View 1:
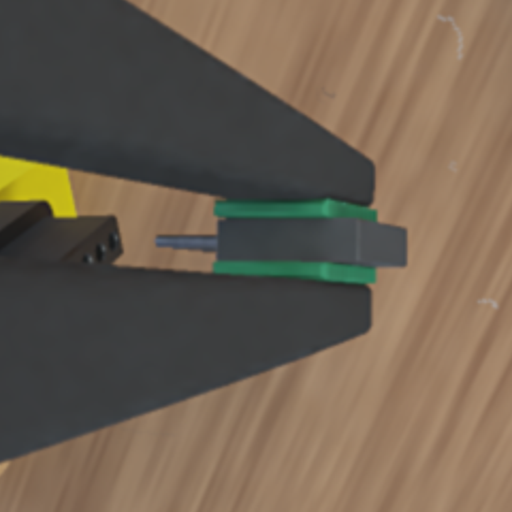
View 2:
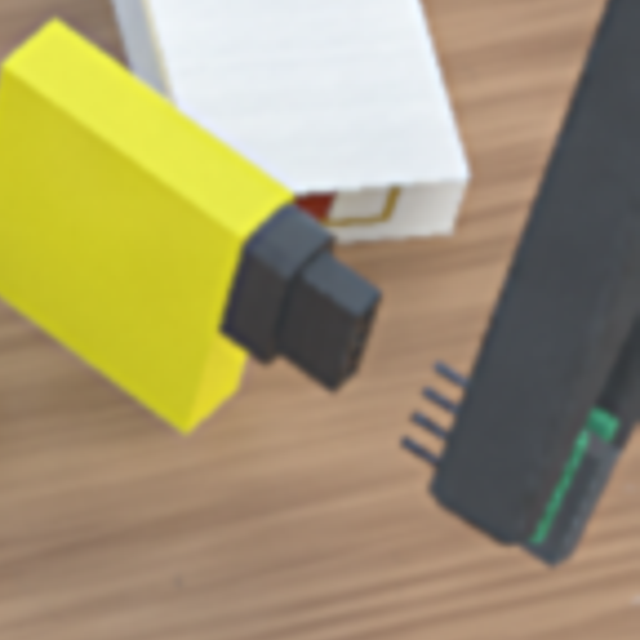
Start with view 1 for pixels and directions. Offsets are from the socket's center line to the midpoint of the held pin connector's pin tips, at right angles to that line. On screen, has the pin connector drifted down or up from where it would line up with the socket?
Up
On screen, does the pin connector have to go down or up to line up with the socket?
Down
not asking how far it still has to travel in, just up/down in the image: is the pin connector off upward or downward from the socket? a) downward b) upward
b
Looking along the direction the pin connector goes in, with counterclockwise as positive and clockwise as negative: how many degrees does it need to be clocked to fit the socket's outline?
24°
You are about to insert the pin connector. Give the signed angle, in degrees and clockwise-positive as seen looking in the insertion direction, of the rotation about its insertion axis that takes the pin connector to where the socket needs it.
-24°
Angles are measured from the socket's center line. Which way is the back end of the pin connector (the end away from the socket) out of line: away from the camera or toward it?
Toward it
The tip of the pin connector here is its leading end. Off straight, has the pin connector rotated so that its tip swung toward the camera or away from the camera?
Away from the camera
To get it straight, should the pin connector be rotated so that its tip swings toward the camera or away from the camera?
Toward the camera
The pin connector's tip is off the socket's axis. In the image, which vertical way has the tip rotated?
Up
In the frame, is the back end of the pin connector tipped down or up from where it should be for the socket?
down
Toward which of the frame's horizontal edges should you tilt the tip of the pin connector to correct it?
Toward the bottom edge
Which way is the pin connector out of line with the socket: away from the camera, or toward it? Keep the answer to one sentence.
It is out of line away from the camera.
